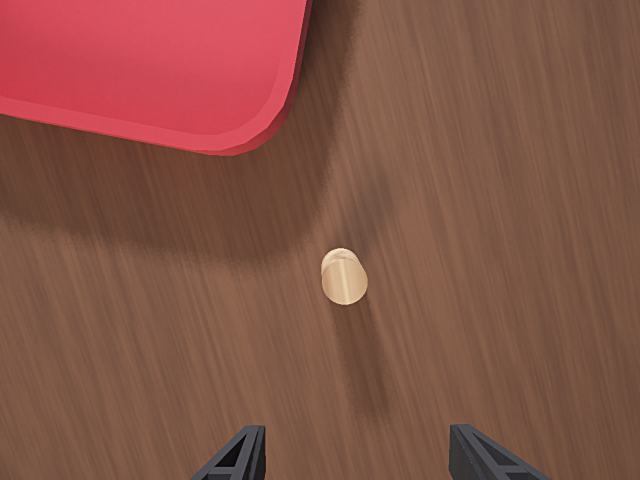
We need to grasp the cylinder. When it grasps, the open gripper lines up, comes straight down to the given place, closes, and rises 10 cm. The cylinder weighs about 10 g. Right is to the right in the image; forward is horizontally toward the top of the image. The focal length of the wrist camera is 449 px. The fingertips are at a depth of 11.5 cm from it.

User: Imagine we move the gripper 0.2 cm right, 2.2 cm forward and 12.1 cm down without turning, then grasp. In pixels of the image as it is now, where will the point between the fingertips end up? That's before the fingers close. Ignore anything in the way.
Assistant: (341, 274)

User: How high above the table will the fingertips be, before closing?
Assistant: 3.2 cm

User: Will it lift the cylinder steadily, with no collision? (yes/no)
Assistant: yes
